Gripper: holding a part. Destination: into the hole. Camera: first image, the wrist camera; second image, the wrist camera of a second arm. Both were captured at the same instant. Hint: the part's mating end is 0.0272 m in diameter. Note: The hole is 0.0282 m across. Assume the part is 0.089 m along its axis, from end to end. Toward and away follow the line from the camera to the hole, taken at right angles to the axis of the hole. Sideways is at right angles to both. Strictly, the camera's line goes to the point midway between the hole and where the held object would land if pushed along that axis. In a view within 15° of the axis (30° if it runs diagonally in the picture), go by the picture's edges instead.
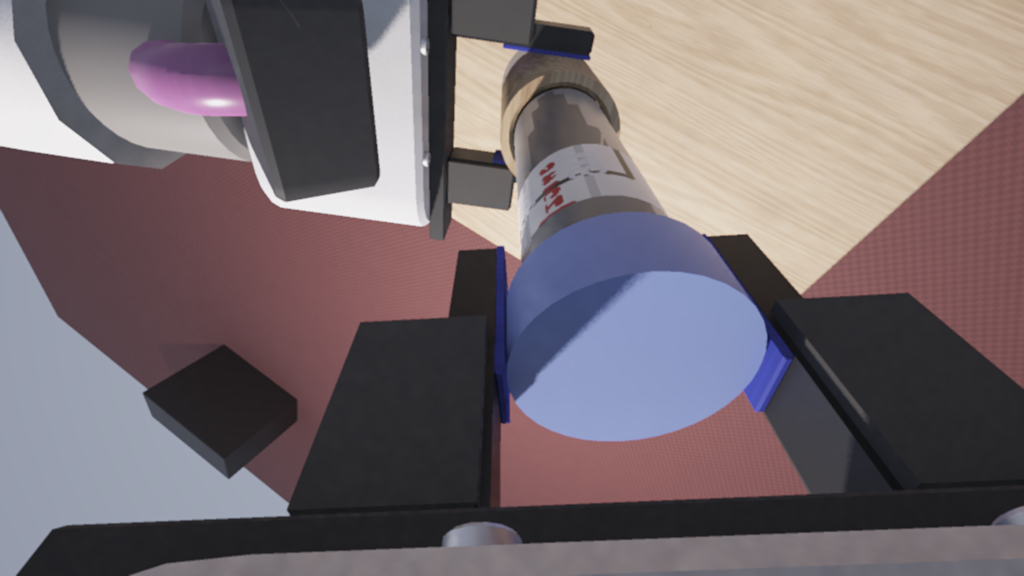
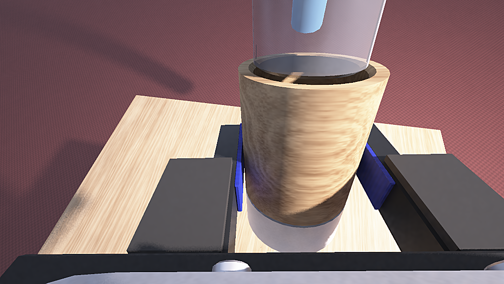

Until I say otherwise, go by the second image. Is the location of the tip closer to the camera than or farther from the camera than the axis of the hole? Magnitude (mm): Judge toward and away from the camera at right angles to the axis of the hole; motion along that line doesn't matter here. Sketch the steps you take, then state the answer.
The second image: tip at (307, 65), hole at (308, 65)
The first image: tip at (560, 136), hole at (559, 137)
Let g be the gap along the axis, d the offset away from the second image's camera, and s the offset to the right in the second image
s ≈ -0.3 mm
In the second image it looks 0.1 mm out along the axis: 0.97 g + 0.22 d = 0.1
In the first image it looks 0.1 mm across the axis (right is positive): 0.75 d - 0.66 s = 0.1
Solving: g = 0.1 mm, d = -0.1 mm
Answer: Closer, 0.1 mm

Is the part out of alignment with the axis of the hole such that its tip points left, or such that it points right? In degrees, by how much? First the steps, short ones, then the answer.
Tip at (307, 65)
10 mm back along its center line: (312, 18)
If it were straight, that would be at (312, 18)
The difference has a component of 0.1 px left
At about 4.58 px/mm, that's 0.1 / 4.58 = 0.0 mm
Its back end leans asin(0.0 / 10) = 0° that way
Answer: 0°
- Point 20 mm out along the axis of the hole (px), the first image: (567, 164)
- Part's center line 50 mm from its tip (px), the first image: (586, 221)
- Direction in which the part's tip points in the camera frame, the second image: [0.03, 0.83, 0.55]
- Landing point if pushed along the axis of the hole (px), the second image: (307, 65)
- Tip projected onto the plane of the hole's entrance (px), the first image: (560, 136)
